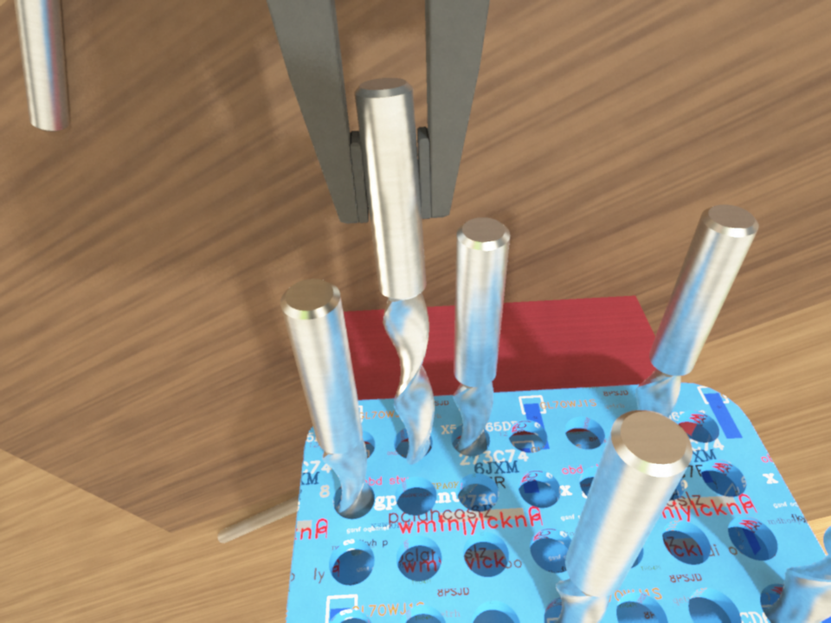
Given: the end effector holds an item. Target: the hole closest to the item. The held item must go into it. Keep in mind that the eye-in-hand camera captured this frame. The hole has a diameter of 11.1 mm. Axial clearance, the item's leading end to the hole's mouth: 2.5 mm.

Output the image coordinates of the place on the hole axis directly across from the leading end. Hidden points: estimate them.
[412, 437]
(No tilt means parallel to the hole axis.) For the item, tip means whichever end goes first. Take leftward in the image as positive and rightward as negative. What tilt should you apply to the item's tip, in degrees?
2°
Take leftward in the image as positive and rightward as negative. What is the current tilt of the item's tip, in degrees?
-2°
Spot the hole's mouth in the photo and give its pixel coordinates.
[413, 442]
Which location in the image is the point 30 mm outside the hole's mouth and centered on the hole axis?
[409, 374]
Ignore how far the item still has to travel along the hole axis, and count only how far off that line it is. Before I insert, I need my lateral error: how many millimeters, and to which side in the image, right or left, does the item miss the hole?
1.3 mm, right
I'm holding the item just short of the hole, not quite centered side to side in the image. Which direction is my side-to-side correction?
Leftward.
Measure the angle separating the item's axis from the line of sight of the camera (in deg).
41
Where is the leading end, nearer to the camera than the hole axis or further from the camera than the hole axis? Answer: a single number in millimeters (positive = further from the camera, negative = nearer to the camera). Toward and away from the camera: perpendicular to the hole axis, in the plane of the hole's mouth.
-4.4
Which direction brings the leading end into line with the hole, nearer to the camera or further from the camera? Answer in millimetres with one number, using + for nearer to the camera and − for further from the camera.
-4.4
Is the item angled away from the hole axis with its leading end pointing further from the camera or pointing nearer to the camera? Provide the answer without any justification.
nearer
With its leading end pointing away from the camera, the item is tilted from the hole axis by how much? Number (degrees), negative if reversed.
-9
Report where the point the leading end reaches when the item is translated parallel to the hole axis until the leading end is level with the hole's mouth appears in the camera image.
[418, 455]
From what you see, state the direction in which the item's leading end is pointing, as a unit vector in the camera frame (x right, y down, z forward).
[0.07, 0.81, 0.58]
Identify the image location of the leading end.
[418, 450]
